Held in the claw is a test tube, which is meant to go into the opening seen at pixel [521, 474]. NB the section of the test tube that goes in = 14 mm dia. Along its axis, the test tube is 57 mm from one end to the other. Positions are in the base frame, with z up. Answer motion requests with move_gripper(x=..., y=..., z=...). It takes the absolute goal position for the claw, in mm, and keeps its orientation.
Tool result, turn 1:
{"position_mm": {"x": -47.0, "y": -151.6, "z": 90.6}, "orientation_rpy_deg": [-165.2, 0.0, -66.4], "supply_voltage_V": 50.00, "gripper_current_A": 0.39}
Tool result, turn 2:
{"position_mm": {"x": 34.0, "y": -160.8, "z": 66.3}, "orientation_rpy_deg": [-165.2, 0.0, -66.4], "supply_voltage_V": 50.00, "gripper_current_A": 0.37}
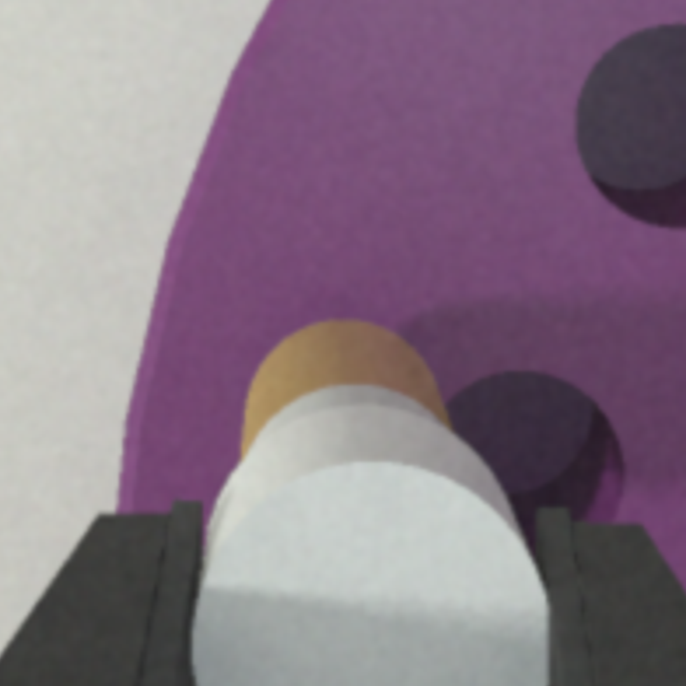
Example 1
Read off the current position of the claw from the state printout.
{"x": 34.0, "y": -160.8, "z": 66.3}

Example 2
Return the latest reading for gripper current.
0.37 A

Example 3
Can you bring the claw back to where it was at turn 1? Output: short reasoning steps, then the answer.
Now at {"x": 34.0, "y": -160.8, "z": 66.3}
Move by {"x": -81.0, "y": 9.2, "z": 24.3}
x: 34.0 - 81.0 = -47.0
y: -160.8 + 9.2 = -151.6
z: 66.3 + 24.3 = 90.6
=> move_gripper(x=-47.0, y=-151.6, z=90.6)
